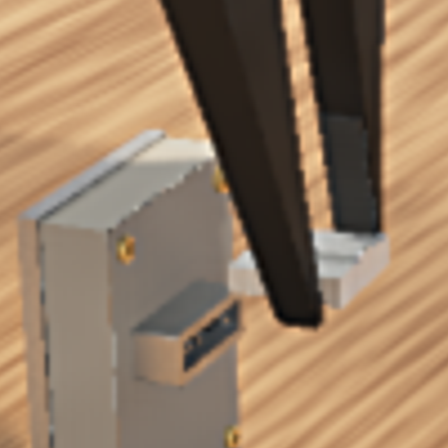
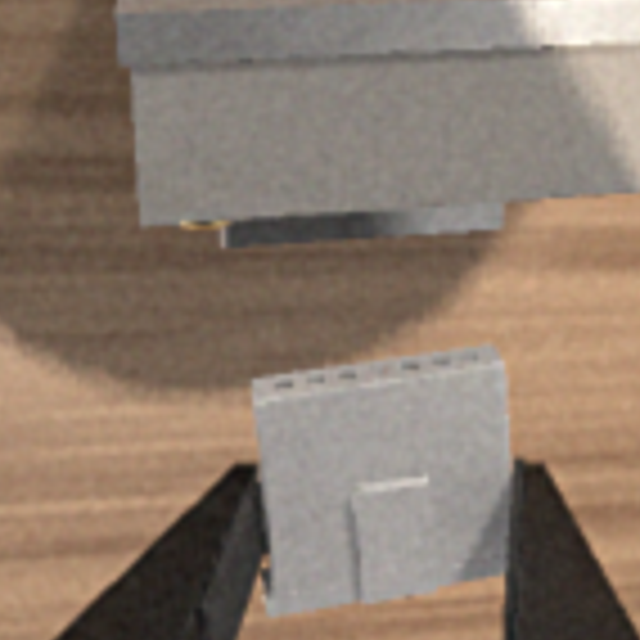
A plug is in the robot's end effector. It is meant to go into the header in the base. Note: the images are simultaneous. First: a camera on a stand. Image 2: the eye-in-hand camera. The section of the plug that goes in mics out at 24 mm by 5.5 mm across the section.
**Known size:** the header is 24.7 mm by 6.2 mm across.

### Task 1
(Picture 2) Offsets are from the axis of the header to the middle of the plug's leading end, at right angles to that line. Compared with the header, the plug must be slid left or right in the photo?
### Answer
Left

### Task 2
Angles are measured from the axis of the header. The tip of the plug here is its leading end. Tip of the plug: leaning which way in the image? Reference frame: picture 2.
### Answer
Left

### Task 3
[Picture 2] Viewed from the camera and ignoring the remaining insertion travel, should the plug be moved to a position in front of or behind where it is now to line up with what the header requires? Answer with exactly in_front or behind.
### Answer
behind
